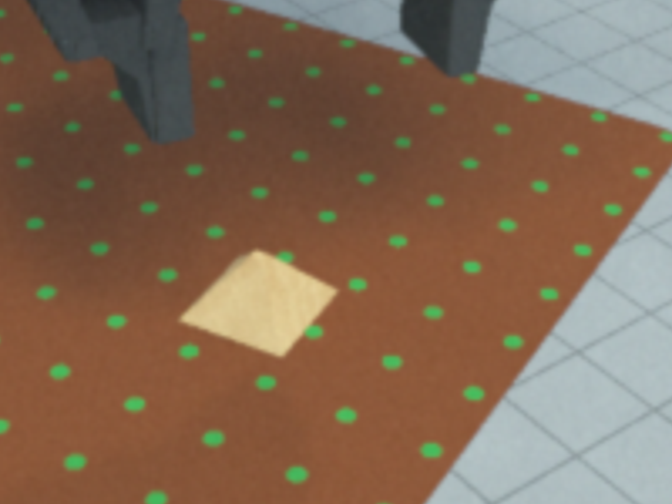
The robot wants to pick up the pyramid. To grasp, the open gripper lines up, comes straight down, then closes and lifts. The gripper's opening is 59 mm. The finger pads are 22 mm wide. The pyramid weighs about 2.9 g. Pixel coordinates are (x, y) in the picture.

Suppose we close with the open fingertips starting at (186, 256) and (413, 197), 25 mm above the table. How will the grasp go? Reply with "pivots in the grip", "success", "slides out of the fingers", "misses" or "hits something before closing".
misses
